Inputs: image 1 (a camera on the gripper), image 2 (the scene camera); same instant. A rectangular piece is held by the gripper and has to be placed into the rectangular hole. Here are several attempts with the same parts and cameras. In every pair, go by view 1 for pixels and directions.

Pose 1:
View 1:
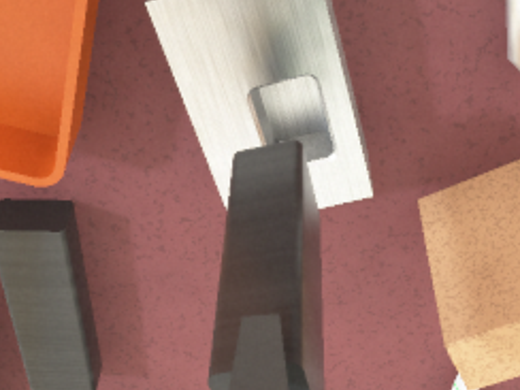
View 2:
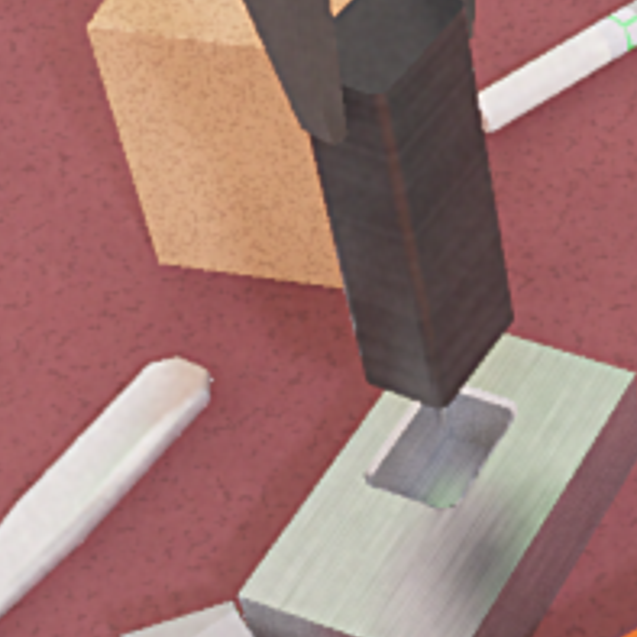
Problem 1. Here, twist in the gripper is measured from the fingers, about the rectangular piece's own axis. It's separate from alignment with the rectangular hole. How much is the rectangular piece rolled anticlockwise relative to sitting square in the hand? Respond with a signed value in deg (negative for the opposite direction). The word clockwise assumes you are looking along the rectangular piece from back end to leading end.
+9
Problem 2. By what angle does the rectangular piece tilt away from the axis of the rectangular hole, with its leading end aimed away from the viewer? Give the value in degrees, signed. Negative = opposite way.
0
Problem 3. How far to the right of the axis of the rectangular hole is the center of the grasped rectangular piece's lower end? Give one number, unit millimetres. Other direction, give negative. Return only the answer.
-4
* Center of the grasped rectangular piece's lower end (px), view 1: (277, 188)
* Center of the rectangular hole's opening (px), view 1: (293, 126)
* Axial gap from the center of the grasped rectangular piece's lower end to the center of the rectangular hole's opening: 26 mm

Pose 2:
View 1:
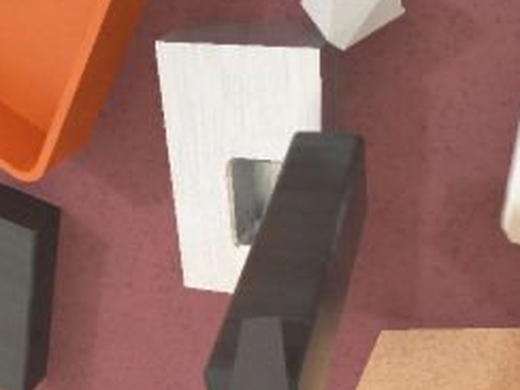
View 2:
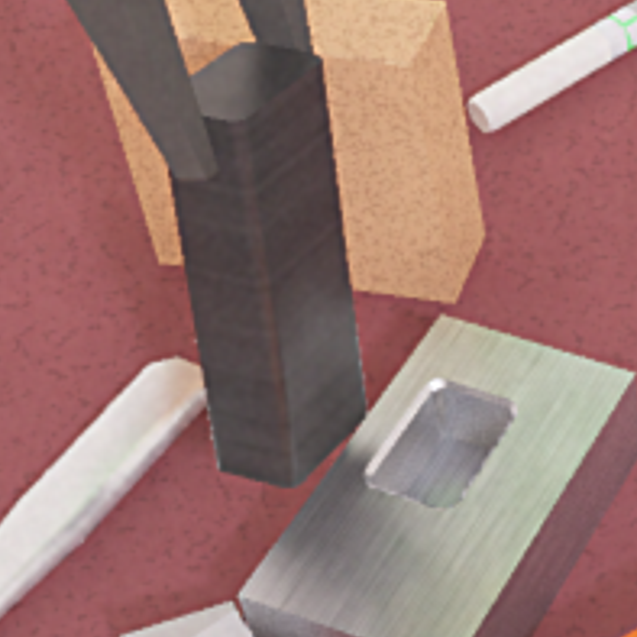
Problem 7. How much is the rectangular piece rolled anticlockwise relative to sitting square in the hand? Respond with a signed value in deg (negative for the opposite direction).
+1
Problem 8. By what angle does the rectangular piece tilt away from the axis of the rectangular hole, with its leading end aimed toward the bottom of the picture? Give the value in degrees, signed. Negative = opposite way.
-12
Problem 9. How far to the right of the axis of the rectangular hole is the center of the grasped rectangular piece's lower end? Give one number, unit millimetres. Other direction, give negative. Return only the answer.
+19
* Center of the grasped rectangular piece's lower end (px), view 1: (330, 176)
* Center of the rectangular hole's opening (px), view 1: (263, 208)
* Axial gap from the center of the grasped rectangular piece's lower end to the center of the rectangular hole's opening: 8 mm

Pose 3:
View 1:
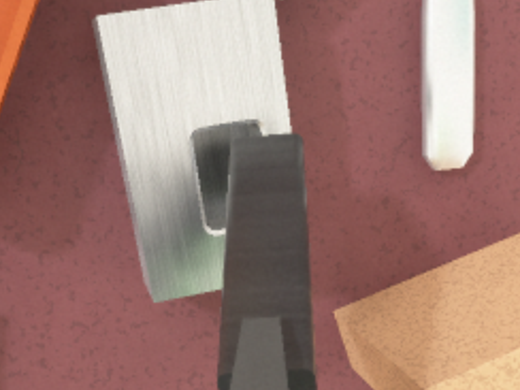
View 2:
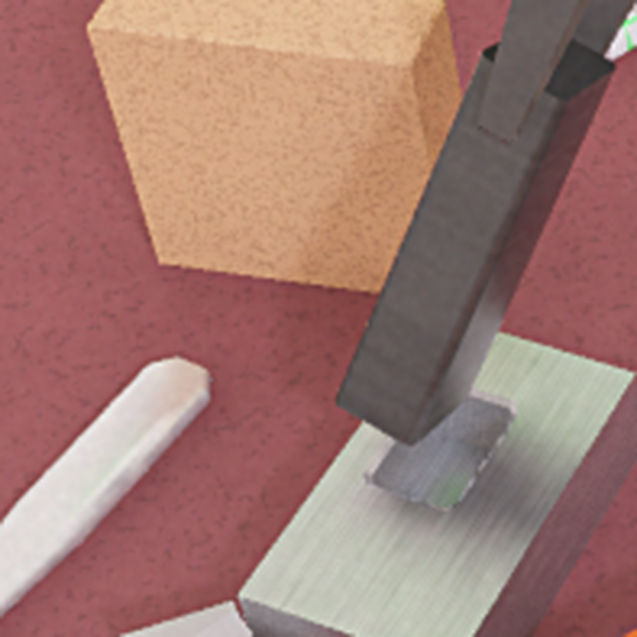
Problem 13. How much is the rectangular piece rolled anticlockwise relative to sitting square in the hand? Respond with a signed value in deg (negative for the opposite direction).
0
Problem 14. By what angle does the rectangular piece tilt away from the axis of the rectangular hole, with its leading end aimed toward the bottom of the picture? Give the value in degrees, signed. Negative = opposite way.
-28
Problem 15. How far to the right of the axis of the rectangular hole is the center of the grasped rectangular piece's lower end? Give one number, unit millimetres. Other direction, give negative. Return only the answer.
+6
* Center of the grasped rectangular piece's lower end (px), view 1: (270, 179)
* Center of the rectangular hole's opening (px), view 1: (234, 178)
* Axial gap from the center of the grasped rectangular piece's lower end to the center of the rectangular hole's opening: 9 mm
